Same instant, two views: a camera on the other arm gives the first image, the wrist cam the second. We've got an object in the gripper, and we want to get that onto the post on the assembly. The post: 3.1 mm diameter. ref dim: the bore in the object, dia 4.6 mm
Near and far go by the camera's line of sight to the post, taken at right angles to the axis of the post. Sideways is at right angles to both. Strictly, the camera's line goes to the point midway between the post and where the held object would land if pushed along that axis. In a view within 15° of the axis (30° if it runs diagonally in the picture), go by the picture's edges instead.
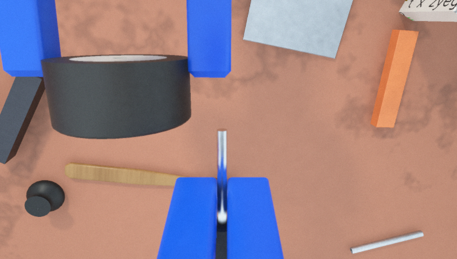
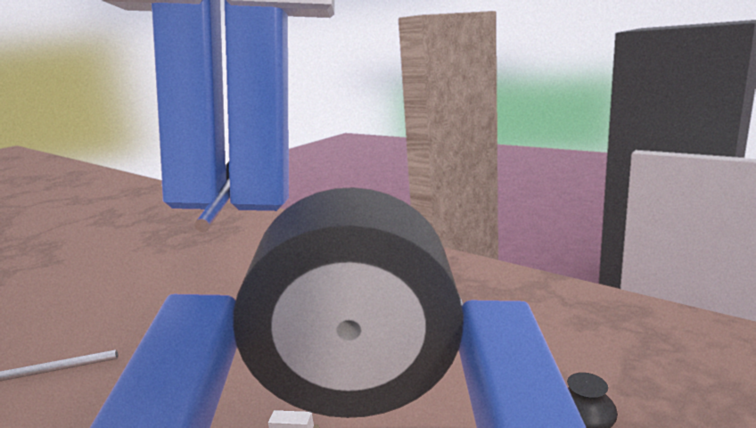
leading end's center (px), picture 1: (126, 119)
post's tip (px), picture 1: (221, 129)
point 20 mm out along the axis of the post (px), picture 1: (221, 58)
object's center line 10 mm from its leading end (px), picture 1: (123, 88)
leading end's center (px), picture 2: (351, 276)
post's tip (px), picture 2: (202, 225)
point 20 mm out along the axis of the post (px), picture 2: (167, 273)
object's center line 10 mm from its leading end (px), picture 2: (350, 302)
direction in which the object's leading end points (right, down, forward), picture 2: [-0.02, -0.39, 0.92]
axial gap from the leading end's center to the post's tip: 0.2 mm
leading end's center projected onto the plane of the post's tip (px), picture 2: (351, 276)
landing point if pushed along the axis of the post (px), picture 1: (126, 119)
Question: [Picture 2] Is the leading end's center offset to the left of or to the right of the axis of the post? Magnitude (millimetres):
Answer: 33.2 mm right
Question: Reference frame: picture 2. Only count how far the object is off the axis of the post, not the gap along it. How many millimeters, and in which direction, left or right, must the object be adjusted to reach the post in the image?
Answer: 33.2 mm, left
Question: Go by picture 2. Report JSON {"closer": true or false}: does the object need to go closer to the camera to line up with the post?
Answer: {"closer": true}
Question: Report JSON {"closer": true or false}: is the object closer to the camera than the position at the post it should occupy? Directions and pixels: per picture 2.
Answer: {"closer": false}
